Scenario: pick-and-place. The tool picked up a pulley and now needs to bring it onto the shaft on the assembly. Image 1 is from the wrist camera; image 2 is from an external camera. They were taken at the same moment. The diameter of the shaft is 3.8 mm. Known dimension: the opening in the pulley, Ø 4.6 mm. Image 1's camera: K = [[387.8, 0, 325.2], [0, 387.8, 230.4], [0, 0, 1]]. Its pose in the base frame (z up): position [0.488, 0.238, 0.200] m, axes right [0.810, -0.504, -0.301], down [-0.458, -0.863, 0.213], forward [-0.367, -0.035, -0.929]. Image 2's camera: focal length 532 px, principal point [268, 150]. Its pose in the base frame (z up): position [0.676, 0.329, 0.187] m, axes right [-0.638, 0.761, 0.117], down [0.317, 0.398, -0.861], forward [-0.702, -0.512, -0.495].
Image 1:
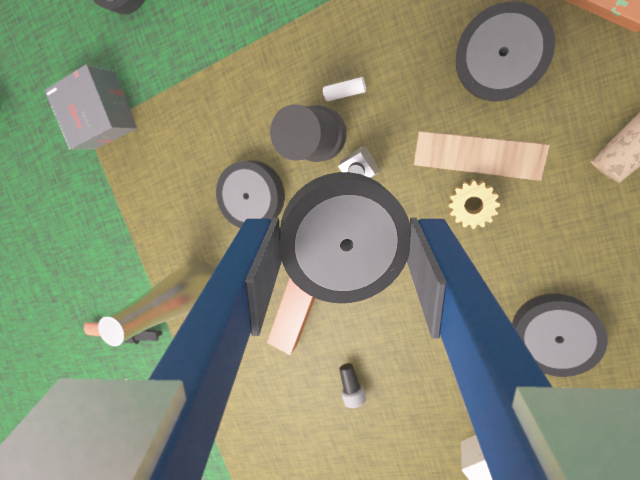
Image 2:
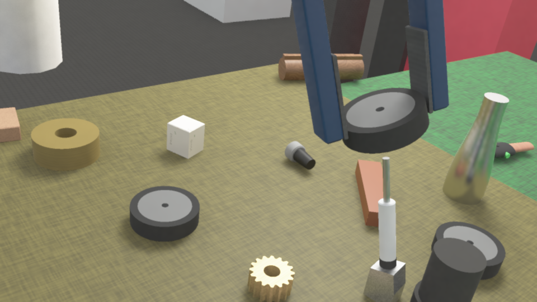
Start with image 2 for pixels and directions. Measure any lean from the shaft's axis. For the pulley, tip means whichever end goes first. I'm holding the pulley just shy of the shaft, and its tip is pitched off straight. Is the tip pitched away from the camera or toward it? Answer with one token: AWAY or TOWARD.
AWAY
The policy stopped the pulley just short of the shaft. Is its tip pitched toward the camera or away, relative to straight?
Its tip is pitched away from the camera.
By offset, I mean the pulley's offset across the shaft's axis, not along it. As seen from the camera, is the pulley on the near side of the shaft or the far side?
near
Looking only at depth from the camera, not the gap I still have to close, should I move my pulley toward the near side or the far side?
Toward the far side.
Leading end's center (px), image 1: [341, 232]
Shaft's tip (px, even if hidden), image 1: [342, 219]
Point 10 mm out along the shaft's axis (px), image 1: [339, 229]
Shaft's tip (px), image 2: [385, 158]
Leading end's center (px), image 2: [385, 130]
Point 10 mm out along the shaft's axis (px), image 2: [385, 140]
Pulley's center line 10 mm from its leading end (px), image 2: [381, 113]
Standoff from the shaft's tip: 0.0167 m
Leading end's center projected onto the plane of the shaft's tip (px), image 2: [385, 160]
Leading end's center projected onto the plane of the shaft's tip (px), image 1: [346, 213]
